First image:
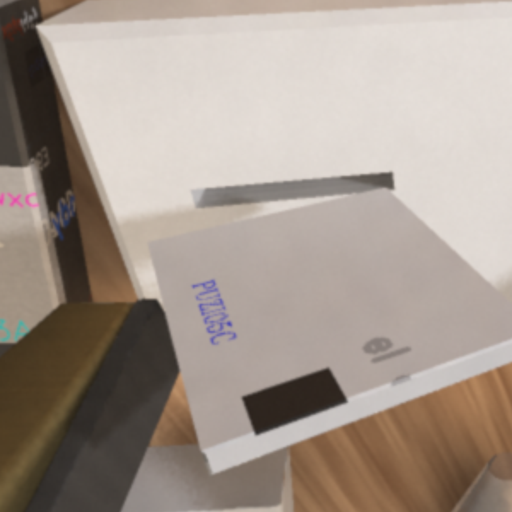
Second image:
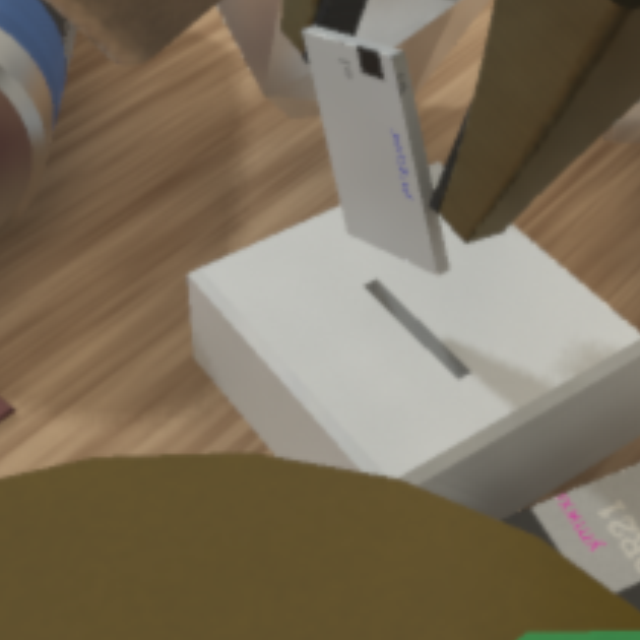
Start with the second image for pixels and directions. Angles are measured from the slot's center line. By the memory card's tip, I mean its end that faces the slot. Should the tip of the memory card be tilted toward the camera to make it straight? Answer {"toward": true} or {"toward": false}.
{"toward": false}
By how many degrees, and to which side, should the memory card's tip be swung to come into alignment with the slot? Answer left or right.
11.2 degrees, left
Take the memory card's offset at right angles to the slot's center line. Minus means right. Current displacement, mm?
2.7 mm
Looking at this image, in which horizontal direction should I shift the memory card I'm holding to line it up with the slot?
To the right.
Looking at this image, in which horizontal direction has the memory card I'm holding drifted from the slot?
To the left.
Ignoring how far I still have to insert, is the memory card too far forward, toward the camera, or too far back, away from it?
It's too far forward.
